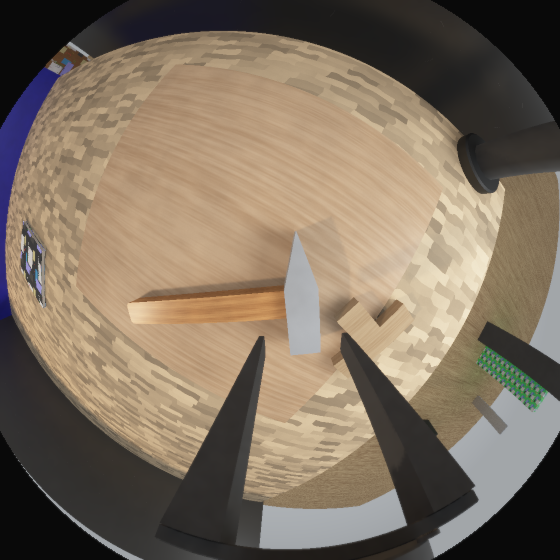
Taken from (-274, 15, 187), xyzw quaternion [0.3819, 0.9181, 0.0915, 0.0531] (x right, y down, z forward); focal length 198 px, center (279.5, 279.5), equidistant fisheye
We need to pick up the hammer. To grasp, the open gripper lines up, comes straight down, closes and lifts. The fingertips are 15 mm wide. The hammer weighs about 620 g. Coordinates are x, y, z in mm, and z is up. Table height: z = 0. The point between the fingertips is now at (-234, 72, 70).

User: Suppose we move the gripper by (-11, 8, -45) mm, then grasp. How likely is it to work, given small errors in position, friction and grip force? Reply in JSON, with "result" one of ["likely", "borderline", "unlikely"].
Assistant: {"result": "borderline"}

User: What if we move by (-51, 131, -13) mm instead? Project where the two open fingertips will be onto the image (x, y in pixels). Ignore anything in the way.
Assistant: (402, 379) and (440, 368)

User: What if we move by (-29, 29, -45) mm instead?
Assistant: (316, 319) and (369, 315)

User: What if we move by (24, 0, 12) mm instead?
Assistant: (239, 373) and (317, 372)

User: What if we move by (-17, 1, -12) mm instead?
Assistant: (283, 323) and (354, 319)
